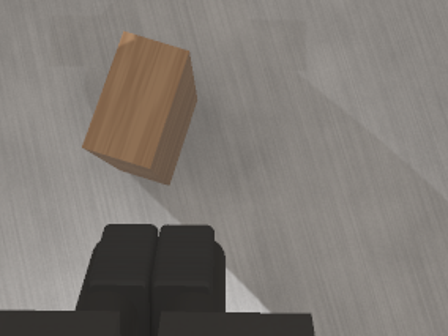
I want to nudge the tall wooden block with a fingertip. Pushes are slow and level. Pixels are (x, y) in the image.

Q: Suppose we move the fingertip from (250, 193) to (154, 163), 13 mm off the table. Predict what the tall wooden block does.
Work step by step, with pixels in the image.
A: In the image, it goes mostly left.
The center of mass is at (149, 119). Projected to the push's height, it's at (156, 130).
The push's line passes below the center of mass.
Pushing left, below the center of mass, turns it clockwise.
Answer: It slides, and turns clockwise by about 50° (seen from above).
